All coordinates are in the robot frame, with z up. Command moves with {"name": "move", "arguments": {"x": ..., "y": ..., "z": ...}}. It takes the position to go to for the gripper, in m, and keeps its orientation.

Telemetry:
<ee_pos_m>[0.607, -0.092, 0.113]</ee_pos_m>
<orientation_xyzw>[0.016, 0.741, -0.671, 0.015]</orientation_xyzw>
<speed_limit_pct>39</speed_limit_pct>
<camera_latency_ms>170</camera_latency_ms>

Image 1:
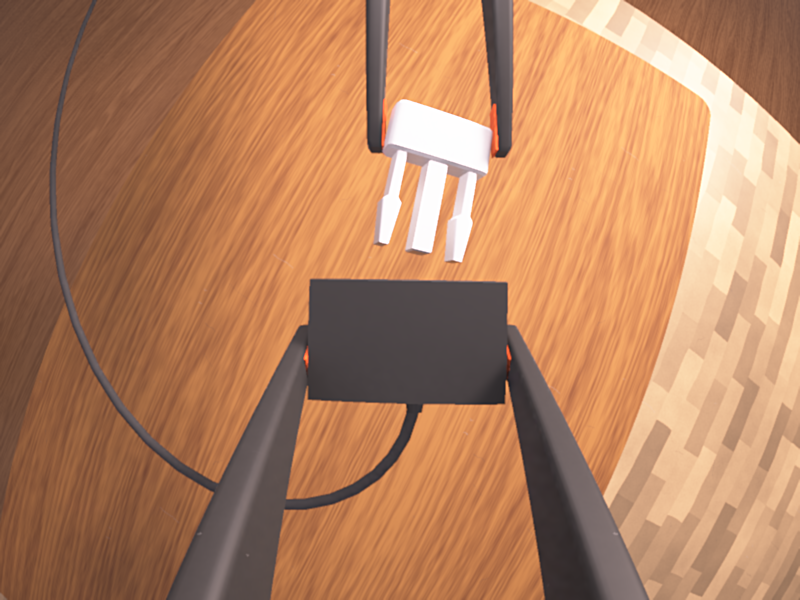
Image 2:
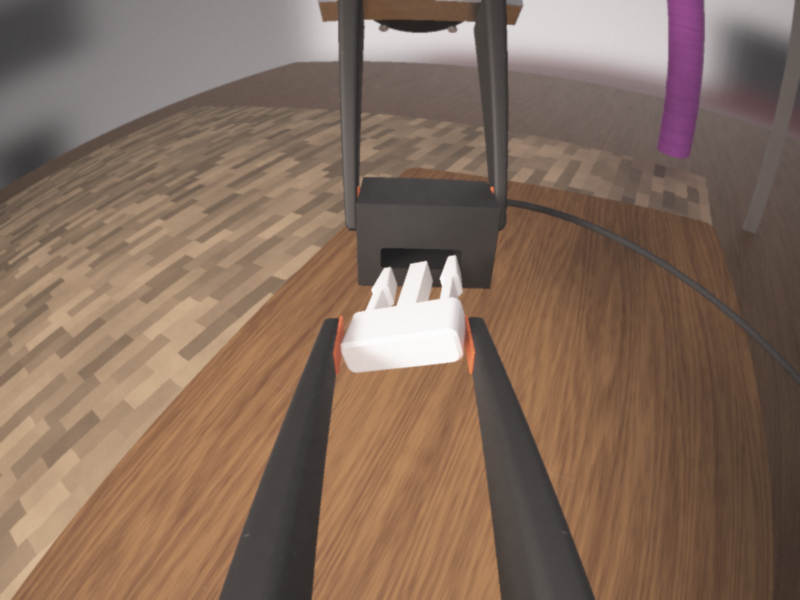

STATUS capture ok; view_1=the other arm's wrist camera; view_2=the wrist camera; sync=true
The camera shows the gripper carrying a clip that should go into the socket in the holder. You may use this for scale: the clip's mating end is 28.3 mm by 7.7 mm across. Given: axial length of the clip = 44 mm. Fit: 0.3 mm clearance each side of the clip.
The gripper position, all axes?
[0.607, -0.092, 0.113]

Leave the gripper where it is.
{"name": "move", "arguments": {"x": 0.607, "y": -0.092, "z": 0.113}}
